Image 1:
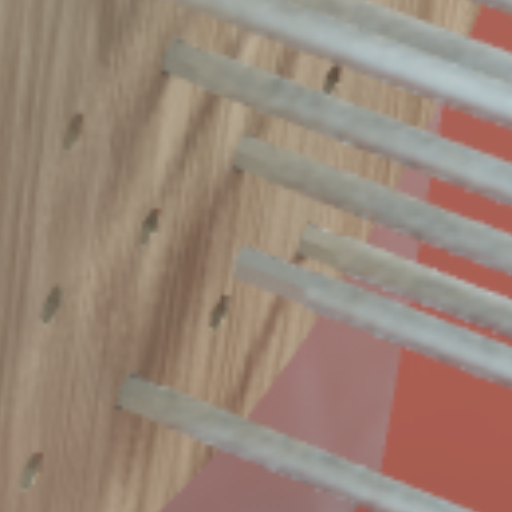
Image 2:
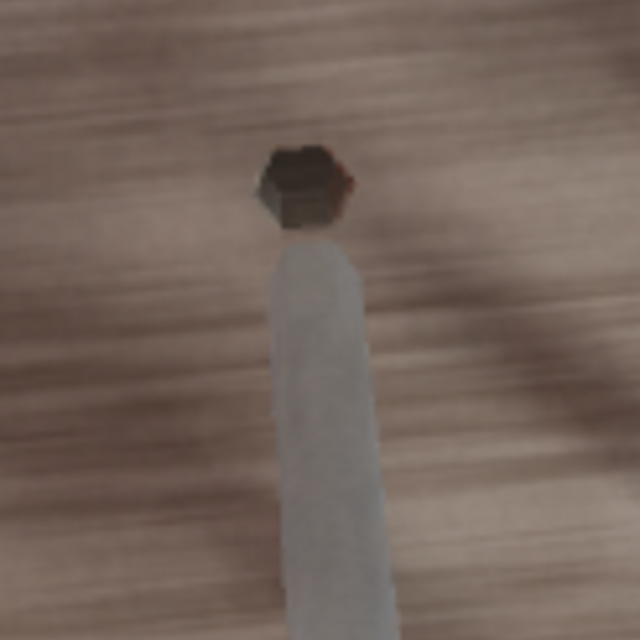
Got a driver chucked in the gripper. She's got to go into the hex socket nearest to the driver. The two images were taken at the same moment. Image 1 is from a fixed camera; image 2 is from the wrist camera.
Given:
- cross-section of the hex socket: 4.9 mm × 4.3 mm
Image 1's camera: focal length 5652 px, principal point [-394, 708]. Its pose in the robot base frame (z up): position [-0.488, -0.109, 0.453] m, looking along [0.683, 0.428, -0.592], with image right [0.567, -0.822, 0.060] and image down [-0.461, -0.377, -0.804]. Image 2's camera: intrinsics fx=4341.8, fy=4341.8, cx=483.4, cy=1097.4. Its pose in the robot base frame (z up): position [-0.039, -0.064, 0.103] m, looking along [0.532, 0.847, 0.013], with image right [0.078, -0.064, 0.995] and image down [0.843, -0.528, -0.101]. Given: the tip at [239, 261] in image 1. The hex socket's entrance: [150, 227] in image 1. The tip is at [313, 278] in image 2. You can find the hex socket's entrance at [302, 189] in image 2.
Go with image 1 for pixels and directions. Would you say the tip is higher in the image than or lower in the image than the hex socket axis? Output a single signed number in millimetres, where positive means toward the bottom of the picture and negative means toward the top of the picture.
0
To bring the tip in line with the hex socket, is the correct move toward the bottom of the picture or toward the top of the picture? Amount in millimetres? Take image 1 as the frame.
0 mm
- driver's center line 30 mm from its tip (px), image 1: [463, 349]
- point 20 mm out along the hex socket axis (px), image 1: [295, 284]
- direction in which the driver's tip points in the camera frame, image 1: [-0.82, -0.38, 0.43]
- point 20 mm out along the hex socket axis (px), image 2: [315, 337]
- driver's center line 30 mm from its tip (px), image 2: [335, 537]
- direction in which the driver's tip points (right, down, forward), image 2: [-0.06, -0.53, 0.84]
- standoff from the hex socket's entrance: 12 mm
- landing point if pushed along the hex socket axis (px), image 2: [305, 189]
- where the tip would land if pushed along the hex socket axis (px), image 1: [150, 226]
